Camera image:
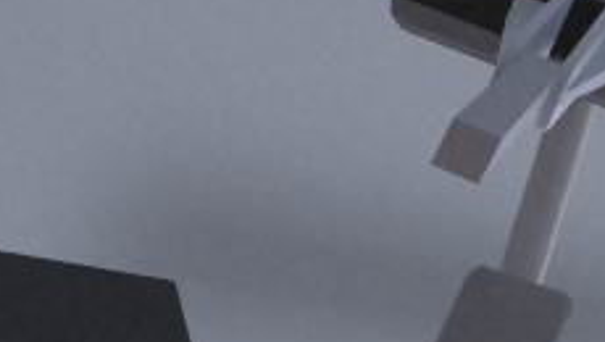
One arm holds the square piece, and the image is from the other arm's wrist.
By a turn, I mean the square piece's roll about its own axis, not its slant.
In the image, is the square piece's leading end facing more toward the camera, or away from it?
Toward
